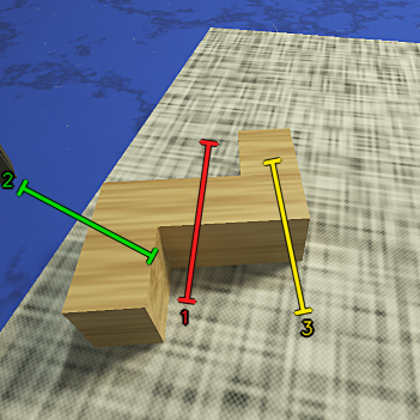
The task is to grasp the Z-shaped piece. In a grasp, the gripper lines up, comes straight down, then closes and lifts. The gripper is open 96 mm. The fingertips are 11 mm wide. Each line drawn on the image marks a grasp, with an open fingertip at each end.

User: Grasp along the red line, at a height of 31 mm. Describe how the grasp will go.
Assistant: It's held firmly, and lifts cleanly.
